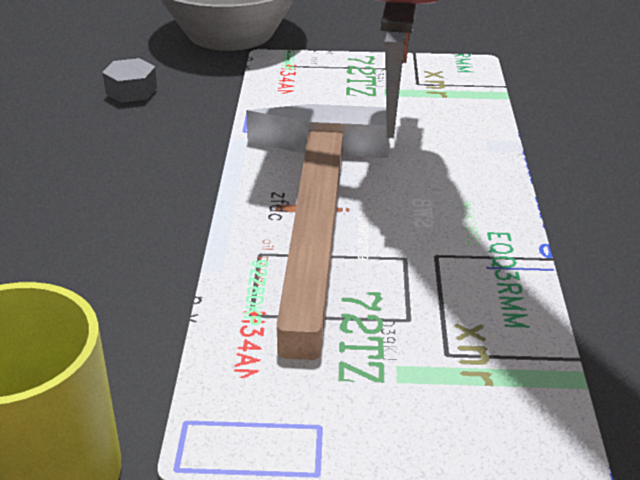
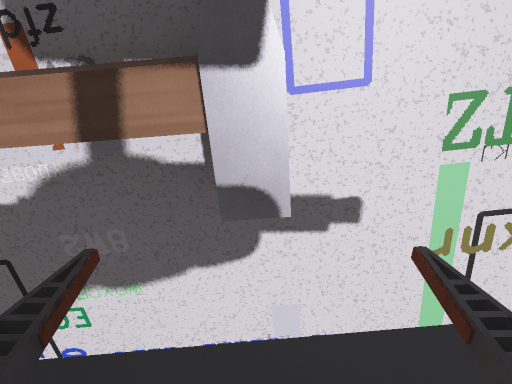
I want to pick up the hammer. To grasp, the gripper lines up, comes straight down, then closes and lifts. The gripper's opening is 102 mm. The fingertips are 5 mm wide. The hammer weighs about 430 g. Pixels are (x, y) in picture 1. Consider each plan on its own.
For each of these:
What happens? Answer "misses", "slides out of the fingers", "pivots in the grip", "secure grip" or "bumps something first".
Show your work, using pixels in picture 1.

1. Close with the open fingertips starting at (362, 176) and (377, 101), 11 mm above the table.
Way in: clear.
The fingers overlap it by 15 mm from their tips.
Width at the pads: 24 mm
Once gripped, the pads press on it head-on.
Weight: about 430 g
Center of mass: (330, 140), 31 mm horizontally from the middle of where it's gripped
The pads can hold that.
Answer: secure grip

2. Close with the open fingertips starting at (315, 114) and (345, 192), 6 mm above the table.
Way in: clear.
The fingers overlap it by 20 mm from their tips.
Width at the pads: 56 mm
Once gripped, the pads press on it about 25° from head-on.
Weight: about 430 g
Center of mass: (330, 140), 8 mm horizontally from the middle of where it's gripped
The pads can hold that.
Answer: secure grip
